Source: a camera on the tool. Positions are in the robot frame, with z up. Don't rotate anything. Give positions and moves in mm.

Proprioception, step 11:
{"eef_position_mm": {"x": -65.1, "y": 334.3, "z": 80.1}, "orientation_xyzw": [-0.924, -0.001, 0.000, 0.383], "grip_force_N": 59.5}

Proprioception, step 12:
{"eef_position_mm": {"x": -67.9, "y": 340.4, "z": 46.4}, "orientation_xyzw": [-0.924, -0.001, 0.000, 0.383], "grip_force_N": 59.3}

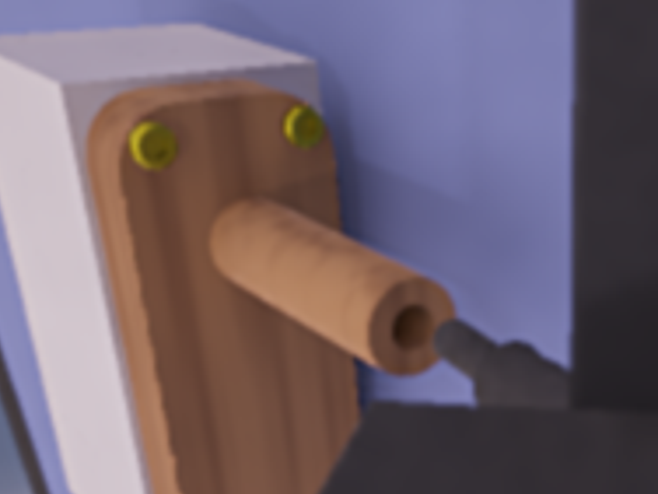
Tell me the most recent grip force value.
59.3 N

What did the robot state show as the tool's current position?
{"x": -67.9, "y": 340.4, "z": 46.4}

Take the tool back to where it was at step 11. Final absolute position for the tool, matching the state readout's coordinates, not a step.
{"x": -65.1, "y": 334.3, "z": 80.1}

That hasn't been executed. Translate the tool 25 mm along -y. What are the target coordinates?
{"x": -67.9, "y": 315.4, "z": 46.4}
